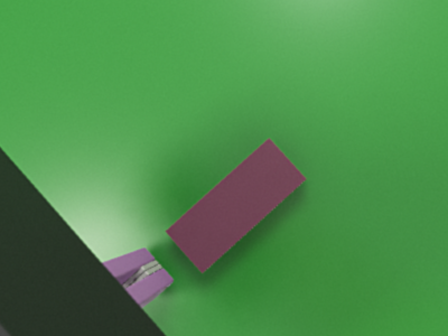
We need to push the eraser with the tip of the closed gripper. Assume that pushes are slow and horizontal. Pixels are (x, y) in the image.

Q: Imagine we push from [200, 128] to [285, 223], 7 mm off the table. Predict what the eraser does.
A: It slides, and turns clockwise by about 60° (seen from above).
